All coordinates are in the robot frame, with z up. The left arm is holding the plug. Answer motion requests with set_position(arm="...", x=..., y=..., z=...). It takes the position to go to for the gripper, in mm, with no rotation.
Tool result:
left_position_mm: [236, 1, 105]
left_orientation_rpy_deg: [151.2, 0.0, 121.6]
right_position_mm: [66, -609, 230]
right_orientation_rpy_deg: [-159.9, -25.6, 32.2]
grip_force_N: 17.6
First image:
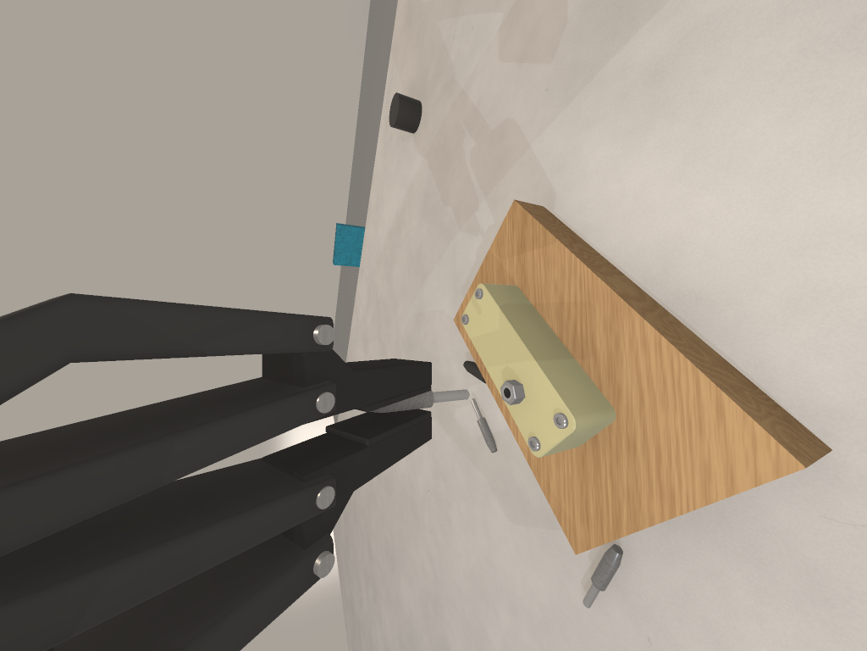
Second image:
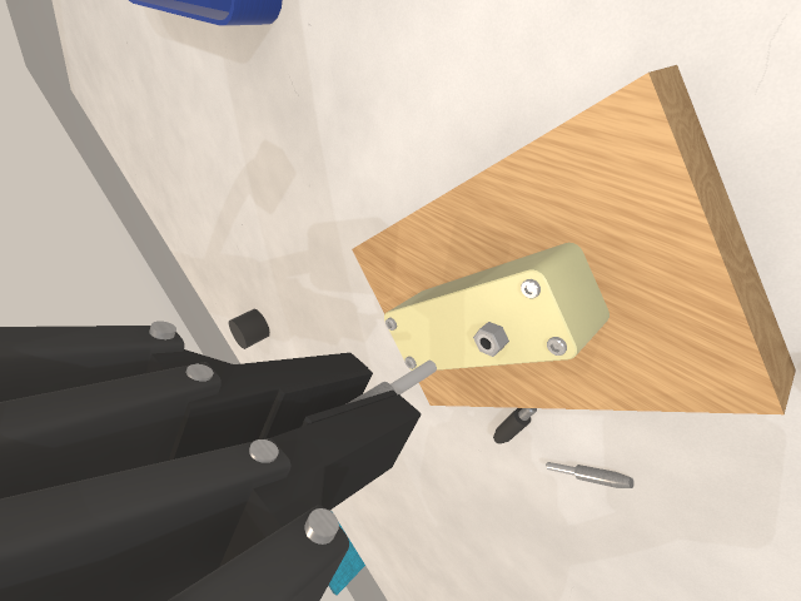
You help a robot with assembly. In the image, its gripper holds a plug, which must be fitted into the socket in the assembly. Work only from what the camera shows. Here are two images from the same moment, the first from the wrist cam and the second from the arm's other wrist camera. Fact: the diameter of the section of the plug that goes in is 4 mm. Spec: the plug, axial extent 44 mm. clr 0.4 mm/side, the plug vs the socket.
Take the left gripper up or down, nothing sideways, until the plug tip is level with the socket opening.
set_position(arm="left", x=236, y=1, z=80)
